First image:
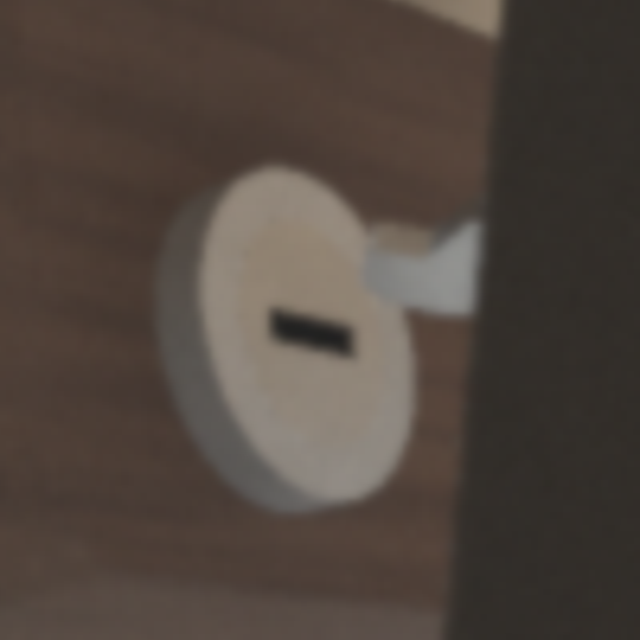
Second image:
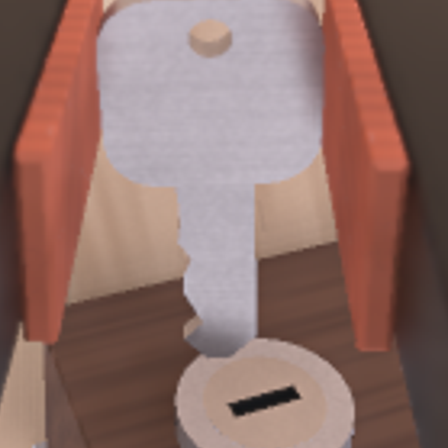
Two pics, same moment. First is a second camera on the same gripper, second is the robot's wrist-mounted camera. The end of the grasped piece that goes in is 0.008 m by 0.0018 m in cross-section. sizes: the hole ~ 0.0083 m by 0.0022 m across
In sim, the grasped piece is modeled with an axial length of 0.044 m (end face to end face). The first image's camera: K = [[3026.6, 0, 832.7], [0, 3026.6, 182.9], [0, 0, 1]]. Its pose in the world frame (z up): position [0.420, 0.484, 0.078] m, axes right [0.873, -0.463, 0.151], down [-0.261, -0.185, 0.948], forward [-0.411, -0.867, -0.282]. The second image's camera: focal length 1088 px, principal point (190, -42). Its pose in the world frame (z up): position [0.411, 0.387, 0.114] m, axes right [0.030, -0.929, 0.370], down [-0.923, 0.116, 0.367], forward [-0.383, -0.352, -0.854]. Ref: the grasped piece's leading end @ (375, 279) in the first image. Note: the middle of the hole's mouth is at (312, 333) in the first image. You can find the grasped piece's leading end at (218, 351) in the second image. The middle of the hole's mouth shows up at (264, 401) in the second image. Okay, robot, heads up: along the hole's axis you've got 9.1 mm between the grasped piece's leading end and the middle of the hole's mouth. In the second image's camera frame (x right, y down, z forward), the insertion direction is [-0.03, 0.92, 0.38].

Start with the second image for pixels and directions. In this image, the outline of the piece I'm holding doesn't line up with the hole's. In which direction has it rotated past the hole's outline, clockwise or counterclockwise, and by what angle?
Clockwise, 21°.
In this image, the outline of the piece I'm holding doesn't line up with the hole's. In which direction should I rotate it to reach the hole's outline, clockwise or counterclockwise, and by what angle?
Counterclockwise, 21°.
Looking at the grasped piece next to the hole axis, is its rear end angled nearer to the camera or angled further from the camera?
Nearer
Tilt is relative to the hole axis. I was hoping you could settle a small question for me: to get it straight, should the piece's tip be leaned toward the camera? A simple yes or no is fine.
Yes
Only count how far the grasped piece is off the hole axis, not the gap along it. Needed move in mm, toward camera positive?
-2.7 mm
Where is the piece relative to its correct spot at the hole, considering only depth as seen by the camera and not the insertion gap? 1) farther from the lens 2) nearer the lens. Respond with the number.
2
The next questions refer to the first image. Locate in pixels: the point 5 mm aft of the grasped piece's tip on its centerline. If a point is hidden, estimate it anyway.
(444, 259)
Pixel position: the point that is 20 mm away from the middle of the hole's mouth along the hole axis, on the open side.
(596, 248)
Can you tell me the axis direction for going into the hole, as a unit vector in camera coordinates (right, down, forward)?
[-0.87, 0.26, 0.41]
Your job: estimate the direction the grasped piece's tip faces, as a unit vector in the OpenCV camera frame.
[-0.84, 0.23, 0.50]
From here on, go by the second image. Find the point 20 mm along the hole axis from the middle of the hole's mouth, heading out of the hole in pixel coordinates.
(275, 256)
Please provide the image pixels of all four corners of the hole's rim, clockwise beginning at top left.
(227, 404), (293, 385), (302, 398), (235, 418)
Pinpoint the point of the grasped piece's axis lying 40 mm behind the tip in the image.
(209, 33)
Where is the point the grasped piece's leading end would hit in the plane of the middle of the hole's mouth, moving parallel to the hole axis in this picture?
(215, 415)
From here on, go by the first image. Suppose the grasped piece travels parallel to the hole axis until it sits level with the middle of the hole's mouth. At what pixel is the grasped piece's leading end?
(247, 318)
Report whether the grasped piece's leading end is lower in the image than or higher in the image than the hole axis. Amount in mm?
Higher, 2.0 mm
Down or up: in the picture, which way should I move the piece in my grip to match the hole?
down
